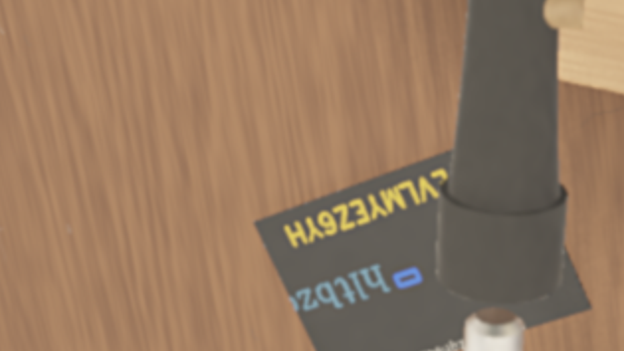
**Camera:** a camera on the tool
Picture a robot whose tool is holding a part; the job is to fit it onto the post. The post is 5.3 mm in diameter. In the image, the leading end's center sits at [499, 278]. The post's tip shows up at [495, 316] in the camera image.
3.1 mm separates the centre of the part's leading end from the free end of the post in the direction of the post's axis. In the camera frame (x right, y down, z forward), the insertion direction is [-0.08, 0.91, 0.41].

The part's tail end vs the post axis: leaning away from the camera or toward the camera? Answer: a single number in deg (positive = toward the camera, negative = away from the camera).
1

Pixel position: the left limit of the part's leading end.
[436, 275]

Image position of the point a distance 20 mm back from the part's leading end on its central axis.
[510, 60]

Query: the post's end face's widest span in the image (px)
41 px

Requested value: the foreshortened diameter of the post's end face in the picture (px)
18 px

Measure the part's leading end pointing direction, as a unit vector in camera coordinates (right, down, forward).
[-0.07, 0.90, 0.43]

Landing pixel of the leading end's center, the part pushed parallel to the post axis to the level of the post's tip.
[497, 310]

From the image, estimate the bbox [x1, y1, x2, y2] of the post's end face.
[474, 307, 515, 325]

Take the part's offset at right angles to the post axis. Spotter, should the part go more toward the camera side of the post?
Yes

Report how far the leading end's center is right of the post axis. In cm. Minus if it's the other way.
0.01
